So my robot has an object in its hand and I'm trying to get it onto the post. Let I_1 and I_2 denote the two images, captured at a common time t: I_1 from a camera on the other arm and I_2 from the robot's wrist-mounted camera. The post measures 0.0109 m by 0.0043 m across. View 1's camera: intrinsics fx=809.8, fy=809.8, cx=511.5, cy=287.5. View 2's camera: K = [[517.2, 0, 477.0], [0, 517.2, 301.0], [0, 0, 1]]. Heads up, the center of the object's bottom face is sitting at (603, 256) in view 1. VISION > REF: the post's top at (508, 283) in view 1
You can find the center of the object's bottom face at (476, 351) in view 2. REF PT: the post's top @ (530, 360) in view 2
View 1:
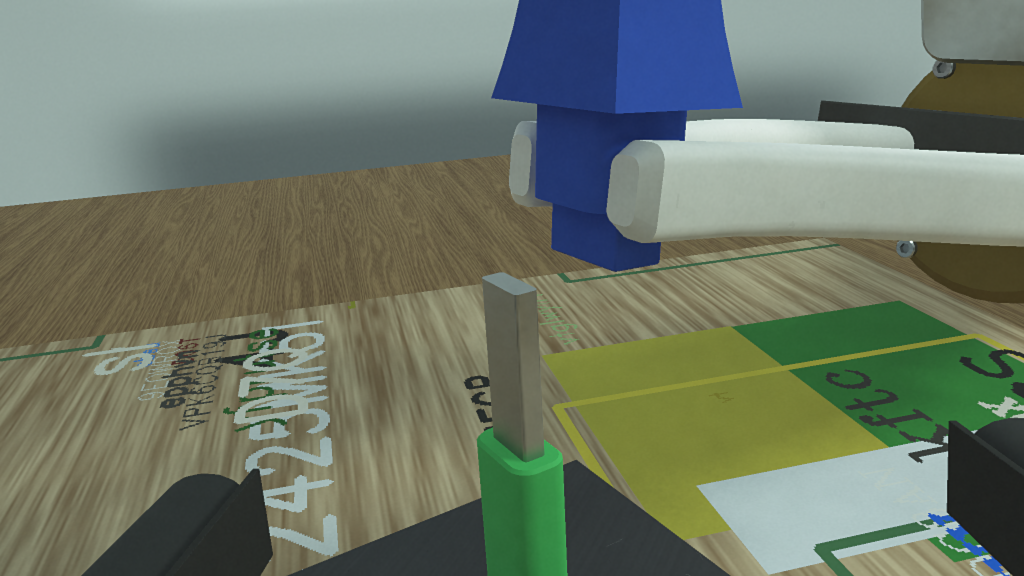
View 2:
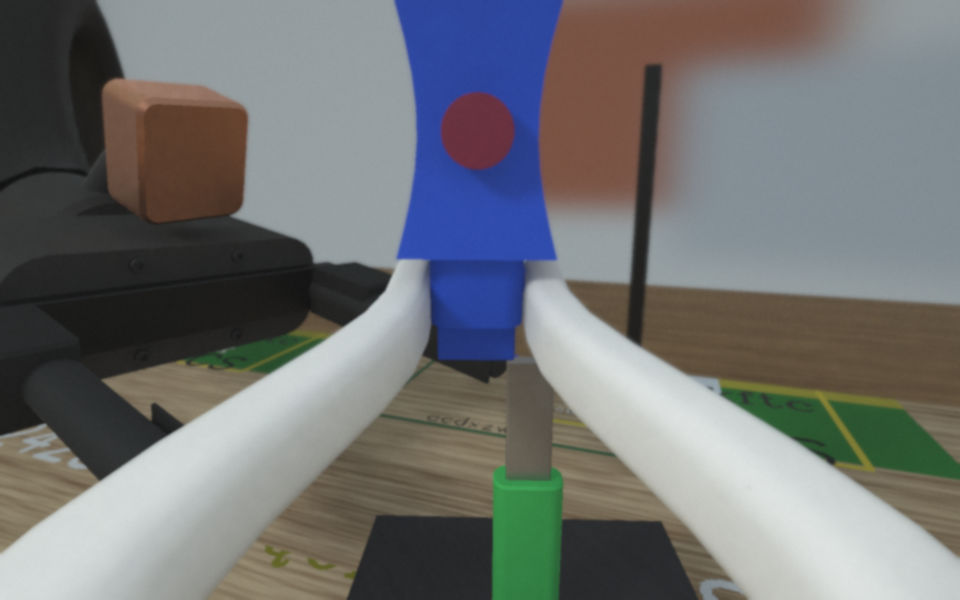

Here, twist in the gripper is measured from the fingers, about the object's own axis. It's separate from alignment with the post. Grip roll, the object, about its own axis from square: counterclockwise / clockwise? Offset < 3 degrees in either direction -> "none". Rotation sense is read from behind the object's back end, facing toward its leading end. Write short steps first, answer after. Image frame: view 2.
Across its leading end, its midline runs from (439, 351) to (513, 351)
Square in the fingers, that would run from (439, 351) to (513, 351)
So it's rolled about 0°
Answer: none
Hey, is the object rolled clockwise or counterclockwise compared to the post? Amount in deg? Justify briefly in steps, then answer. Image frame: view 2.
Across its leading end, its midline runs from (439, 351) to (513, 351)
Matched to the post, that would run from (439, 350) to (513, 352)
So it's rolled about 2° counterclockwise
Answer: 2 degrees counterclockwise
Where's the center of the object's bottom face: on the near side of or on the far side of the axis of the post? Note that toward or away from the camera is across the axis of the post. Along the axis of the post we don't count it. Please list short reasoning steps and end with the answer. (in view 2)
View 2: leading end at (476, 351), post at (530, 360)
View 1: leading end at (603, 256), post at (508, 283)
Let g be the gap along the axis, d the offset away from view 2's camera, and s the offset to the right in view 2
s ≈ -12.0 mm
In view 2 it looks 1.4 mm out along the axis: 0.94 g + 0.34 d + 0.02 s = 1.4
In view 1 it looks 14.6 mm across the axis (right is positive): -0.87 d - 0.49 s = 14.6
Solving: g = 5.4 mm, d = -10.0 mm
Answer: near side
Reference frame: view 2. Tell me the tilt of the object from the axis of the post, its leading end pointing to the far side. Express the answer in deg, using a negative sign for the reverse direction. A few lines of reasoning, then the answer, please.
Leading end at (476, 351)
50 mm back along its center line: (477, 97)
If it were straight, that would be at (475, 99)
The difference has a component of 3.8 px to the near side
At about 0.85 px/mm, that's 3.8 / 0.85 = 4.5 mm
Its back end leans asin(4.5 / 50) = 5° that way, so its leading end points to the far side
Answer: 5
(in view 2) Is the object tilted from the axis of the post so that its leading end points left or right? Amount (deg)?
1 degree left
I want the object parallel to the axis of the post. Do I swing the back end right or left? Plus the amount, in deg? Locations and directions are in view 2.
1 degree left
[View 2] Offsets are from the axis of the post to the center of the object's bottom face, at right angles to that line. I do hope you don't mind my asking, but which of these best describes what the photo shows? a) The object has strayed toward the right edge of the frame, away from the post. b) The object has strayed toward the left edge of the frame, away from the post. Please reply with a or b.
b
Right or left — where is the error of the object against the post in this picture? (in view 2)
Left
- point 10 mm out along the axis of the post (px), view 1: (504, 223)
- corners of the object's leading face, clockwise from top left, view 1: (549, 249), (594, 242), (661, 264), (614, 272)
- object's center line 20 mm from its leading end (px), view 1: (610, 122)
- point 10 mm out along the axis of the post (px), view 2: (531, 318)
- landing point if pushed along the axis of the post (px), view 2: (476, 375)
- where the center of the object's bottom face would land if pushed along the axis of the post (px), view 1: (604, 289)
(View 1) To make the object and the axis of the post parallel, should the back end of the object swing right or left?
left
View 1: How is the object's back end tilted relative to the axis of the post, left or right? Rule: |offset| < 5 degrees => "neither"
neither
